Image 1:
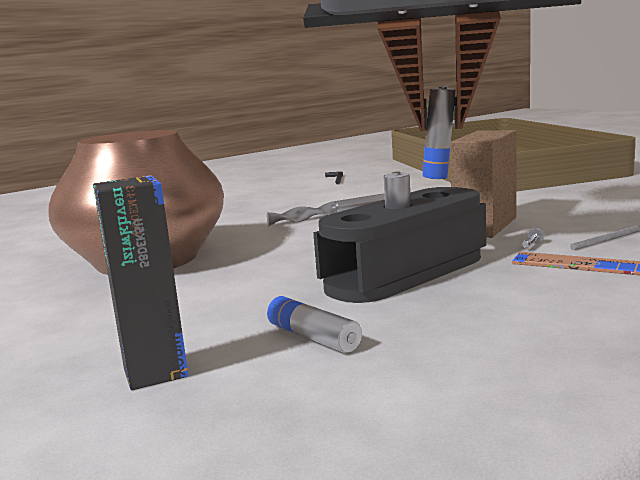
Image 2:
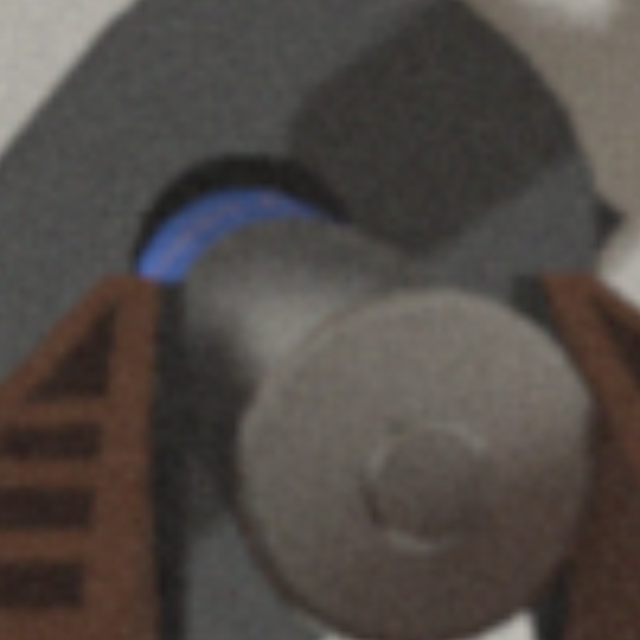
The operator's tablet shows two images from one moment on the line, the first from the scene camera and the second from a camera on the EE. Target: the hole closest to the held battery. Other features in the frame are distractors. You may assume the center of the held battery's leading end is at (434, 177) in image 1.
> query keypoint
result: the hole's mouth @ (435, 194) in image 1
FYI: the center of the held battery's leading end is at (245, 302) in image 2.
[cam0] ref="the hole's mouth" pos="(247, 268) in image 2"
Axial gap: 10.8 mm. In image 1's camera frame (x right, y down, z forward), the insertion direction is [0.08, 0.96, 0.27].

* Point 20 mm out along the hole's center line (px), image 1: (434, 160)
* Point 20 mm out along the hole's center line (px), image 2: (253, 307)
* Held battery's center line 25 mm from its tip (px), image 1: (438, 133)
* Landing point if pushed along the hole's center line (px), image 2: (243, 282)
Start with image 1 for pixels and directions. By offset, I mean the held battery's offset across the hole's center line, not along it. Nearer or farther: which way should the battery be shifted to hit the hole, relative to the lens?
Farther
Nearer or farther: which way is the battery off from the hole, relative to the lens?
Nearer
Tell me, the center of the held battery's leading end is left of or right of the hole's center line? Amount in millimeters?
0.3 mm left
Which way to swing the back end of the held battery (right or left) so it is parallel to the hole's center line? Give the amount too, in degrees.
7° left
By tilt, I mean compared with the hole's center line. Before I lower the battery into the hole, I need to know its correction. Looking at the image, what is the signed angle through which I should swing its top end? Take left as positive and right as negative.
7°
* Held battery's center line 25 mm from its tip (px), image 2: (312, 368)
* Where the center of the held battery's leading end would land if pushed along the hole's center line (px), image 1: (435, 195)
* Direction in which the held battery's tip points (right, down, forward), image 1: [-0.04, 0.96, 0.29]
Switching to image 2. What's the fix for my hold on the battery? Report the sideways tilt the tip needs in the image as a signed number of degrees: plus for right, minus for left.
7°
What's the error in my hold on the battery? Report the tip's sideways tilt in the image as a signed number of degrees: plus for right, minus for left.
-7°
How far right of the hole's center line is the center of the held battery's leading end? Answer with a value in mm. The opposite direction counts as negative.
-0.3
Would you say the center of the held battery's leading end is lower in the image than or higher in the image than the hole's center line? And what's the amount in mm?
1.0 mm lower
